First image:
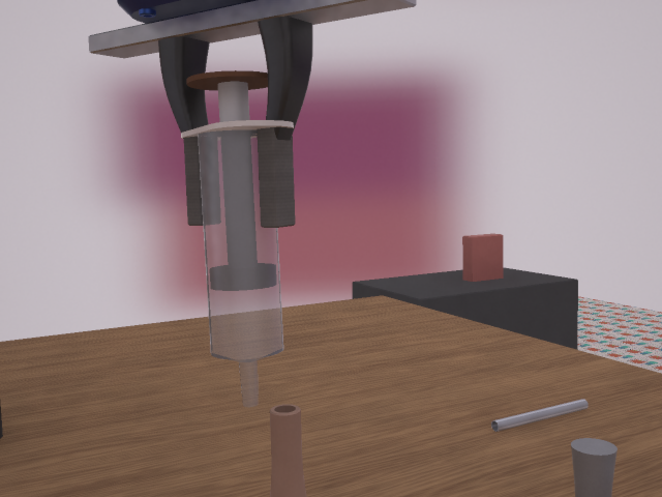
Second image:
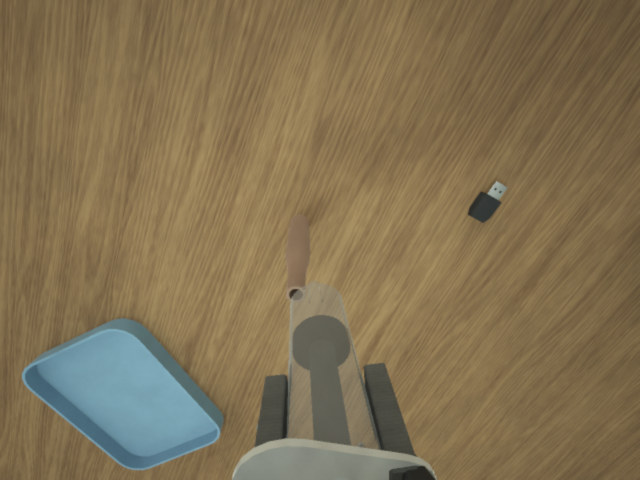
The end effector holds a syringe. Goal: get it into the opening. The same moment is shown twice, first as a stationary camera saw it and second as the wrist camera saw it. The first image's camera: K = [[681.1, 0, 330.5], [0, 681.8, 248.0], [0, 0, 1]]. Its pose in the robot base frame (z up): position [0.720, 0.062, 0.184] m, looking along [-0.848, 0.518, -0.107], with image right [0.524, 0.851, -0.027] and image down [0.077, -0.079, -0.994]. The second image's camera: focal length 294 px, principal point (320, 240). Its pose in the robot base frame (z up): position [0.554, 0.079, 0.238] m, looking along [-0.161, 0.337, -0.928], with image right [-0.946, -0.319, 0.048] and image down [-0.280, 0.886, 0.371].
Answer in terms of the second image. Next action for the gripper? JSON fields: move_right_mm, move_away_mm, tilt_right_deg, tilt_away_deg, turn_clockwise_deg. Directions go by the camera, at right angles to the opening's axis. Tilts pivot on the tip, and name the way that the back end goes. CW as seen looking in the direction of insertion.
{"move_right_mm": -9.0, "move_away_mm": 6.4, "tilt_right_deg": -2, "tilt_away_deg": 0, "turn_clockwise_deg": 0}
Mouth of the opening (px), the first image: (285, 409)
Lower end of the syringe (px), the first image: (250, 404)
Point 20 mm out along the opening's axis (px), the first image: (282, 346)
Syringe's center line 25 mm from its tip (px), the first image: (246, 326)
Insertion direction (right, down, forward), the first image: [0.03, 0.99, 0.11]
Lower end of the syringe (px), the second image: (314, 284)
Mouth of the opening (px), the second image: (295, 294)
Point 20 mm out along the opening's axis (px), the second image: (294, 319)
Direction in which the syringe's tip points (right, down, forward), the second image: [-0.08, -0.38, 0.92]
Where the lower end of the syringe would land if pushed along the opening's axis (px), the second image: (314, 283)
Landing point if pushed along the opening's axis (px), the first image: (250, 408)

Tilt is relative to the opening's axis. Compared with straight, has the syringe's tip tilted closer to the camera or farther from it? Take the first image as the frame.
Closer to the camera.

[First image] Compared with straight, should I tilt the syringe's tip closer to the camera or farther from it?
Farther from the camera.
